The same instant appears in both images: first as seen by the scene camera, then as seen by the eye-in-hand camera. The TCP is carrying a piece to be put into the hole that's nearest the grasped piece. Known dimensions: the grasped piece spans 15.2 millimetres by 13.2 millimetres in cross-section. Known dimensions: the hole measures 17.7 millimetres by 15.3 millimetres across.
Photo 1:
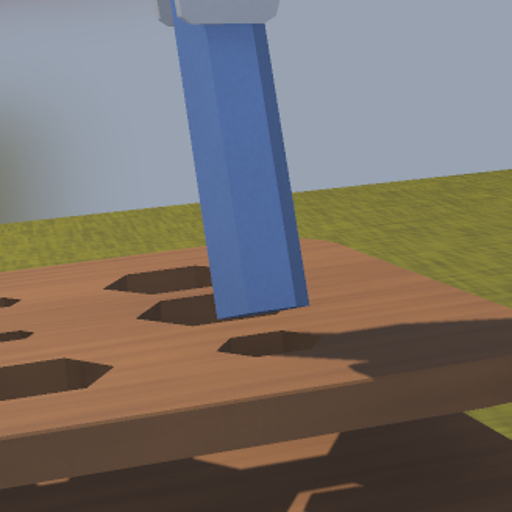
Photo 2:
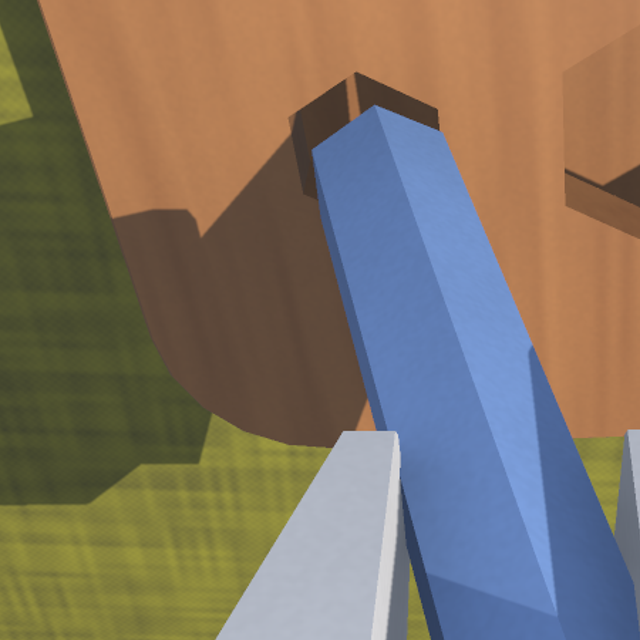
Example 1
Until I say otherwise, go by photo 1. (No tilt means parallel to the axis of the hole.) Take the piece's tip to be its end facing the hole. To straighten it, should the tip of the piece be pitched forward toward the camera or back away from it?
The tip should be pitched back away from the camera.
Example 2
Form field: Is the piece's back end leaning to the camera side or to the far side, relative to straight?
The back end leans 13° to the far side.
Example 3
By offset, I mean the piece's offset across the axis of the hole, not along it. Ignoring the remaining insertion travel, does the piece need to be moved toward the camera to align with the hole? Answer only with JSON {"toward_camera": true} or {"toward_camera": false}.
{"toward_camera": true}
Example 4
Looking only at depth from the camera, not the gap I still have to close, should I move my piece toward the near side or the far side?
Toward the near side.
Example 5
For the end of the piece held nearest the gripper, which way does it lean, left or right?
left
